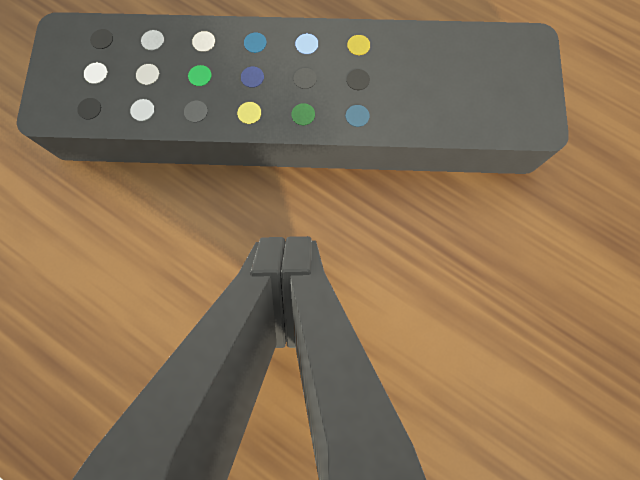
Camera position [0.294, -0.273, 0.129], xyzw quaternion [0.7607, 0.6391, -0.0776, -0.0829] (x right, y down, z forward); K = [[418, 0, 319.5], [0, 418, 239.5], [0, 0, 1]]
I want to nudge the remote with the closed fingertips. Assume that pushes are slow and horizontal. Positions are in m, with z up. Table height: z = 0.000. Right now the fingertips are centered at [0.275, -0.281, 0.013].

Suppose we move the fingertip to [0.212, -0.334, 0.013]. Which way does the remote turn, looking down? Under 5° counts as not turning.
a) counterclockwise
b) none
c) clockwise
c
